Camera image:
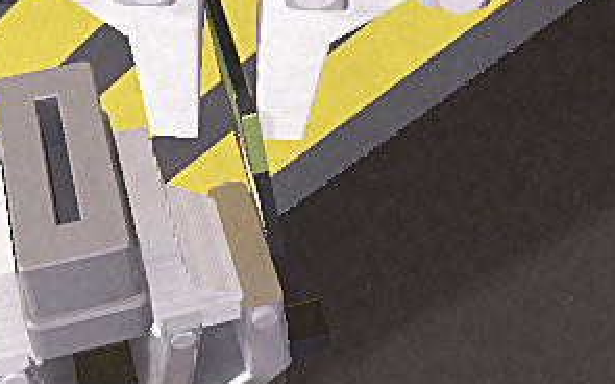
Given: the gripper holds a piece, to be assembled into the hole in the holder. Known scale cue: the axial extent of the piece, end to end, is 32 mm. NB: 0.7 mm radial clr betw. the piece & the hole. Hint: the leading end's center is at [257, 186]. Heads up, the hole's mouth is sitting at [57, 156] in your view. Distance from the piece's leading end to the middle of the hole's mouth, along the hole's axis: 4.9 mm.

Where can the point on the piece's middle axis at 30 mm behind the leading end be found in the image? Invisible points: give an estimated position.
[228, 54]
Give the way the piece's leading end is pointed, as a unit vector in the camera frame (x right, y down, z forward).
[0.13, 0.66, 0.74]
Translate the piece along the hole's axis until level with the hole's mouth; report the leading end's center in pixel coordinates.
[257, 206]
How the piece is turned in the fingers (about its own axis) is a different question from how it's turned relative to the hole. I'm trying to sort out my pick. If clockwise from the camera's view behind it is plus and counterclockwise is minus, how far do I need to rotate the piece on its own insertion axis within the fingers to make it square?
15°
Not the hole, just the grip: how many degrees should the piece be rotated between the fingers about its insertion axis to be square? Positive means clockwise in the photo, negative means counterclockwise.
15°
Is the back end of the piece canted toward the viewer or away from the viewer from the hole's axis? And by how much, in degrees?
toward, 1°
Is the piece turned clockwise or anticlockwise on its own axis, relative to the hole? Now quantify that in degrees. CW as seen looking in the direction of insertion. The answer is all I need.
clockwise, 1°
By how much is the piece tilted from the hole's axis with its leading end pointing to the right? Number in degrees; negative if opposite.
7
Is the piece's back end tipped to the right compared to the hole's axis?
no
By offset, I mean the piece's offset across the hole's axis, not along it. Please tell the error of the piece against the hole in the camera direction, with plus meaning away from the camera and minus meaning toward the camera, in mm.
-14.7 mm
